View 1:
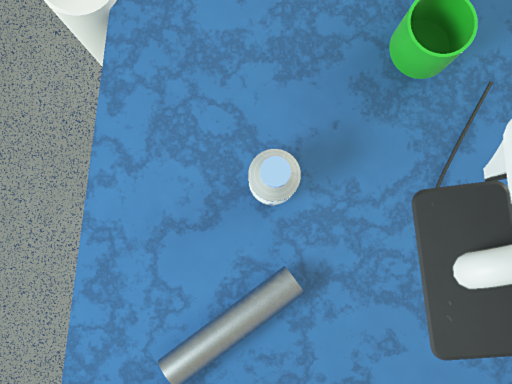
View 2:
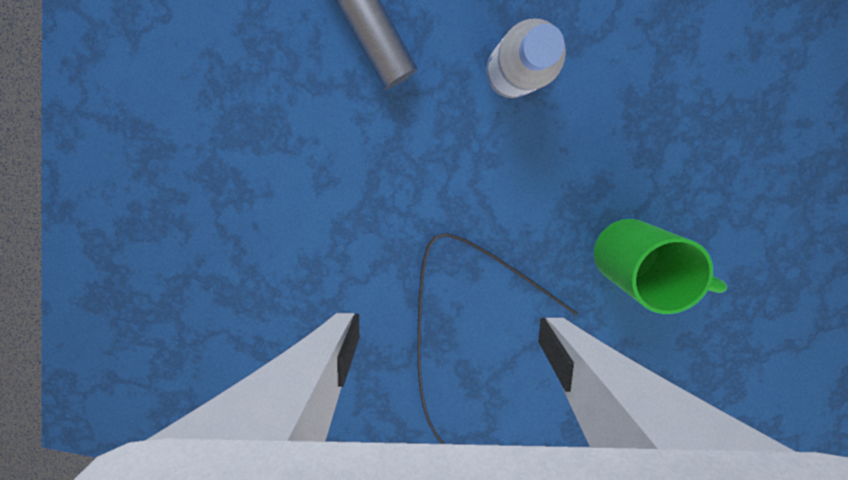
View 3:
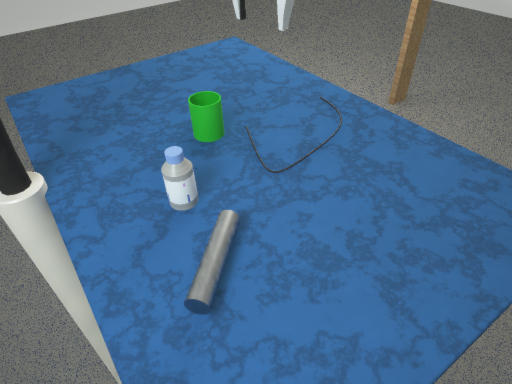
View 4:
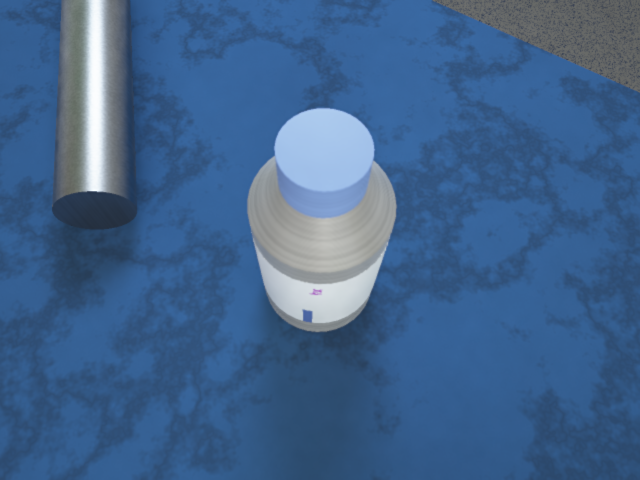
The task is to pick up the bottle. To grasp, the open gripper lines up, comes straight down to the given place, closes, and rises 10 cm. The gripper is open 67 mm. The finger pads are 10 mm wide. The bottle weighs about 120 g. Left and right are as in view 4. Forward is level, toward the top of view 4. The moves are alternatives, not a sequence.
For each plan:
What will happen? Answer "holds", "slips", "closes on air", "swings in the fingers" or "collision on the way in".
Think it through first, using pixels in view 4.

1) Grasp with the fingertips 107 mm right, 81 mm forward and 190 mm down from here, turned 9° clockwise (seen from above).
Open fingertips: (211, 183) and (403, 286)
Their height above the table: 87 mm
Way in: clear.
The fingers overlap it by 19 mm from their tips.
They meet a corner or a slope.
That's too steep for friction to hold.
Answer: slips

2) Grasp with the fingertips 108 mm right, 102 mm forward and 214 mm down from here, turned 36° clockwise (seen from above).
Open fingertips: (259, 145) and (358, 284)
Their height above the table: 63 mm
Way in: clear.
The fingers overlap it by 43 mm from their tips.
Width at the pads: 49 mm
Once gripped, the pads press on it head-on.
Weight: about 120 g
Center of mass: (320, 239), 3 mm horizontally from the middle of where it's gripped
The pads can hold that.
Answer: holds

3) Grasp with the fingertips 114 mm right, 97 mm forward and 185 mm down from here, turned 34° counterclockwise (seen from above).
Open fingertips: (216, 199) and (429, 160)
Their height above the table: 91 mm
Way in: clear.
The fingers overlap it by 15 mm from their tips.
Width at the pads: 27 mm
Once gripped, the pads press on it head-on.
Weight: about 120 g
Center of mass: (320, 239), 1 mm horizontally from the middle of where it's gripped
The pads can hold that.
Answer: holds
